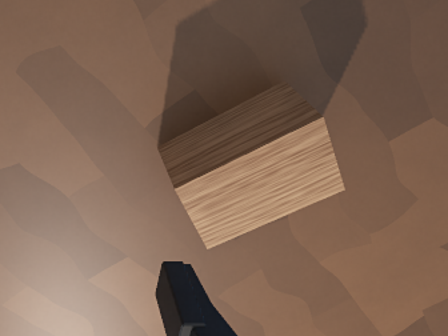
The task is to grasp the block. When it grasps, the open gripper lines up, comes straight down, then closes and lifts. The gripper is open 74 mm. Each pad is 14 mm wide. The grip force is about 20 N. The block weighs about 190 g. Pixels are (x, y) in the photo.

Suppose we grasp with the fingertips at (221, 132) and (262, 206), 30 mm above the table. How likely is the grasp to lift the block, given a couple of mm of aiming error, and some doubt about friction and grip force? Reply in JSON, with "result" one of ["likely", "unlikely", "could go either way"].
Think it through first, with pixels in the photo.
Way in: clear.
The fingers overlap it by 27 mm from their tips.
Width at the pads: 60 mm
Once gripped, the pads press on it head-on.
Weight: about 190 g
Center of mass: (245, 167), 3 mm horizontally from the middle of where it's gripped
The pads can hold that.
Answer: {"result": "likely"}
